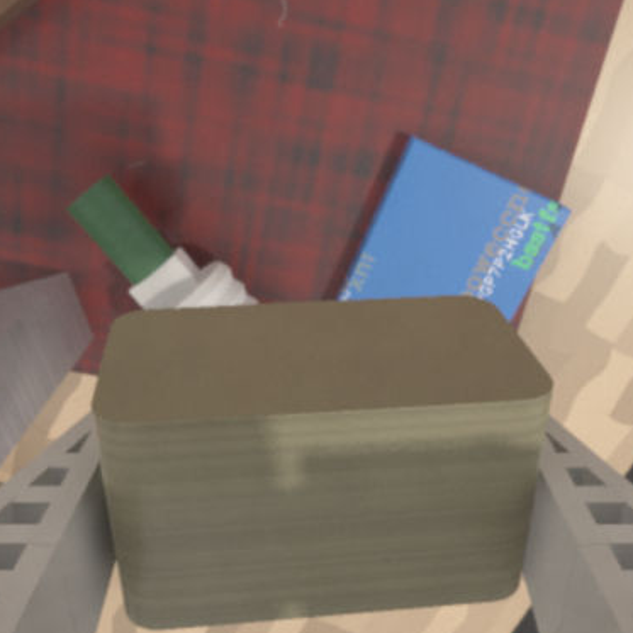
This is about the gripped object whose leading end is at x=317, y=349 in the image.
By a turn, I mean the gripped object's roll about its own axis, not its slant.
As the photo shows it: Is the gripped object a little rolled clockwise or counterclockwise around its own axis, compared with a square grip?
counterclockwise
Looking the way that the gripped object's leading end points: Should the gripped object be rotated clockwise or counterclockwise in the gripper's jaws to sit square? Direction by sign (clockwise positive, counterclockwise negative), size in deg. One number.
-6.6
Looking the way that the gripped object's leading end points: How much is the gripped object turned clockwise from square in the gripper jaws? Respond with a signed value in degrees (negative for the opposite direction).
6.6
